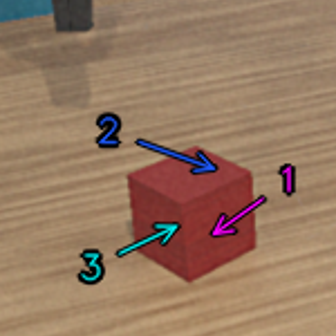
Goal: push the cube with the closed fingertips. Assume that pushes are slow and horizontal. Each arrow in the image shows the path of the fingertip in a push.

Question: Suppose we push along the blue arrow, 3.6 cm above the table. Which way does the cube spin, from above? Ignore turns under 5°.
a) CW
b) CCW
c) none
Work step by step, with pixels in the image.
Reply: The push goes from (138, 141) to (213, 168).
In the image, it goes mostly right.
The center of mass is at (192, 211). Projected to the push's height, it's at (190, 182).
The push's line passes above the center of mass.
Pushing right, above the center of mass, turns it clockwise.
Answer: a
